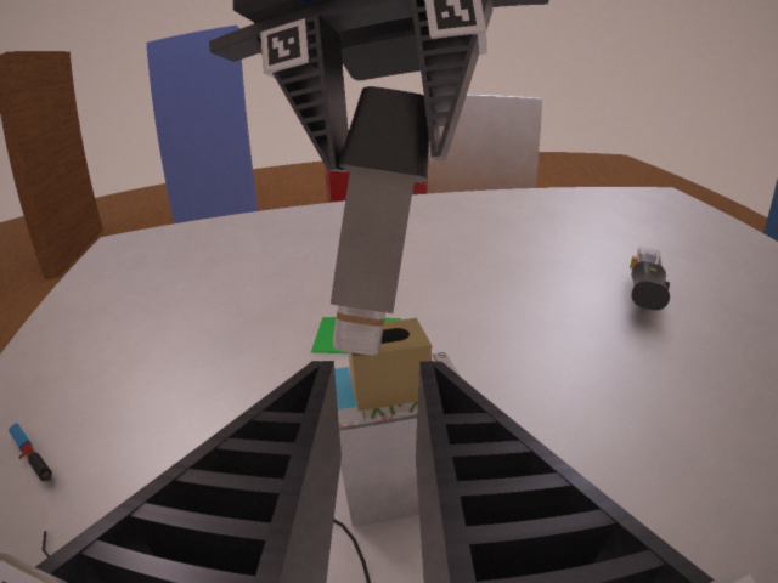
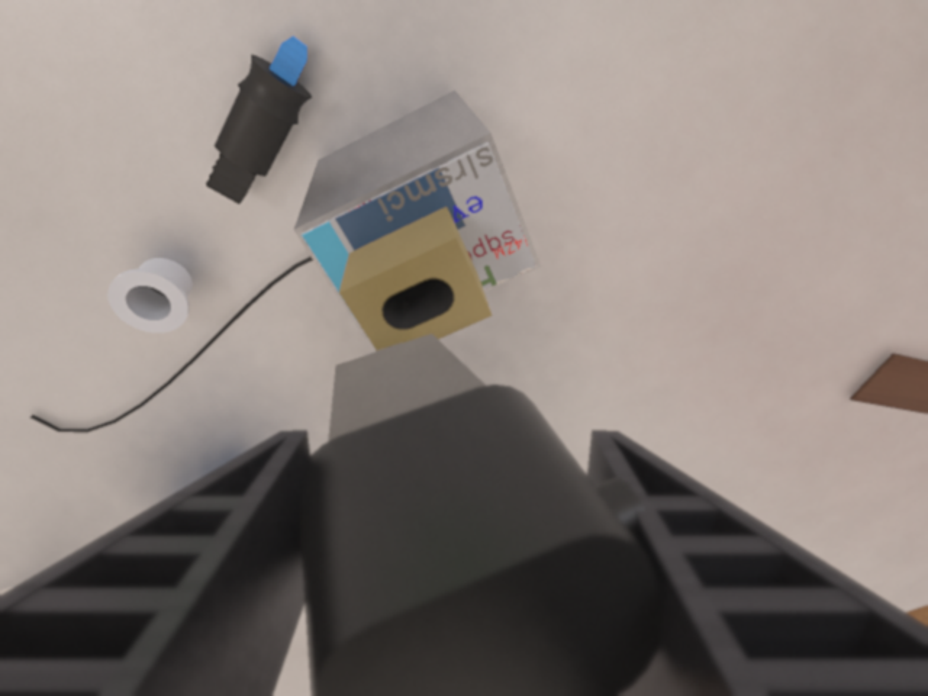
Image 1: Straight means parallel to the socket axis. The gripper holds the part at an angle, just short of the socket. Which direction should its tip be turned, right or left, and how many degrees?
Right, 13 degrees

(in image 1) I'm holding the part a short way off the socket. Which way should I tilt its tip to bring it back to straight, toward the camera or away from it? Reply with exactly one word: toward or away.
away

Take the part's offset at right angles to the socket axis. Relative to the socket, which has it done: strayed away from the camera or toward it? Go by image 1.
toward

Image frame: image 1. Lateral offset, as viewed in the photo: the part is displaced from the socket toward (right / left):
Left
